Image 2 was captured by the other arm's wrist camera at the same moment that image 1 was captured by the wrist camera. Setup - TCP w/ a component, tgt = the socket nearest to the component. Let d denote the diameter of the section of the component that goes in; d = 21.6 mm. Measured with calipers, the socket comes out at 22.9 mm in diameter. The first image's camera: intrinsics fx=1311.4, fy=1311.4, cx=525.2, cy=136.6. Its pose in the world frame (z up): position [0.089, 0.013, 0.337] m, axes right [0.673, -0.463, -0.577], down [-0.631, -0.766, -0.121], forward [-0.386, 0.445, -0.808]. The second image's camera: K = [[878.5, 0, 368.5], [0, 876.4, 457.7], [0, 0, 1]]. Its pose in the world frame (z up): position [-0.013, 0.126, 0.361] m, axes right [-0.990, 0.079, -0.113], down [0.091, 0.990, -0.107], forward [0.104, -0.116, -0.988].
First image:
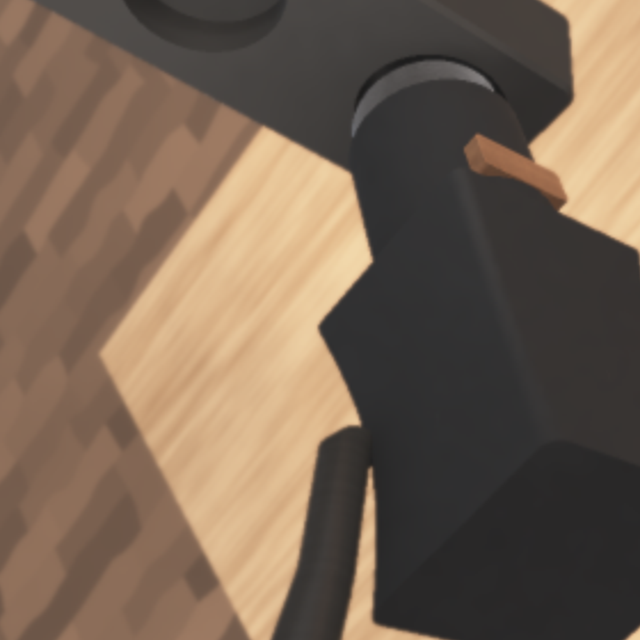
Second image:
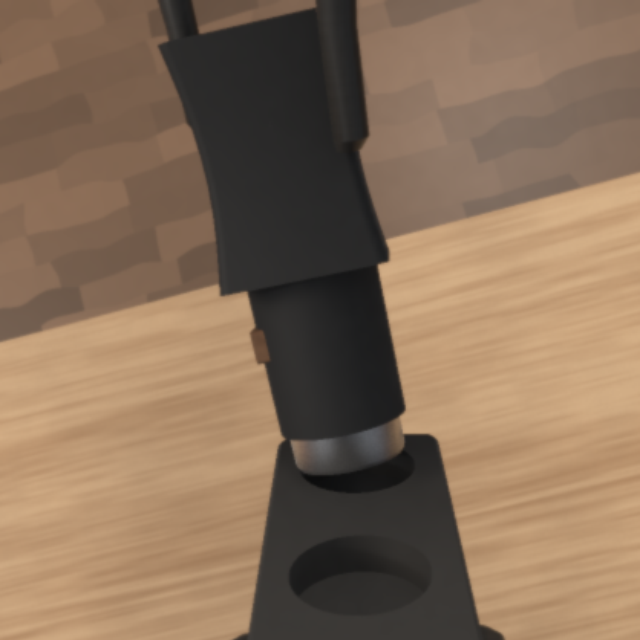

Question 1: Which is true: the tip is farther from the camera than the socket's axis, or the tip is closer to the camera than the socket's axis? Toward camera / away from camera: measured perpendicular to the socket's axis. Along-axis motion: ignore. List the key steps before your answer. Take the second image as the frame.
The second image: tip at (351,456), socket at (357,465)
The first image: tip at (425,119), socket at (432,117)
Let g be the gap along the axis, d the offset away from the second image's camera, and s the offset to the right in the second image
s ≈ -1.1 mm
In the second image it looks 1.8 mm out along the axis: 0.89 g + 0.45 d = 1.8
In the first image it looks -0.9 mm across the axis (right is positive): 0.85 d - 0.53 s = -0.9
Solving: g = 2.9 mm, d = -1.7 mm
So: closer
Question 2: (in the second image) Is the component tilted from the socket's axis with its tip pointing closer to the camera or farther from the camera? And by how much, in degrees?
10 degrees closer
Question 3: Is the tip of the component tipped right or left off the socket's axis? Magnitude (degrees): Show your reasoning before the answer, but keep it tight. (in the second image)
Tip at (351,456)
50 mm back along its center line: (294,194)
If it were straight, that would be at (341,192)
The difference has a component of 48.9 px left
At about 5.74 px/mm, that's 48.9 / 5.74 = 8.5 mm
Its back end leans asin(8.5 / 50) = 10° that way, so its tip points right
So: 10 degrees right
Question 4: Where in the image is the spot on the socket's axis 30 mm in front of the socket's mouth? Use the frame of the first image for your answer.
(421,263)
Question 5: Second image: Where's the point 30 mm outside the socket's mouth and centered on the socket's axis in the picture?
(352,319)
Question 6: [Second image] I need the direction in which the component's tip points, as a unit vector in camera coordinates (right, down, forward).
[0.20, 0.94, 0.27]
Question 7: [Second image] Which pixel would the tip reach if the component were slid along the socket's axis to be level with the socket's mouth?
(351,469)
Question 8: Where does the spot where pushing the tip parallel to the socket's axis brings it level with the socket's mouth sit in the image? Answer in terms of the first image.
(426,107)
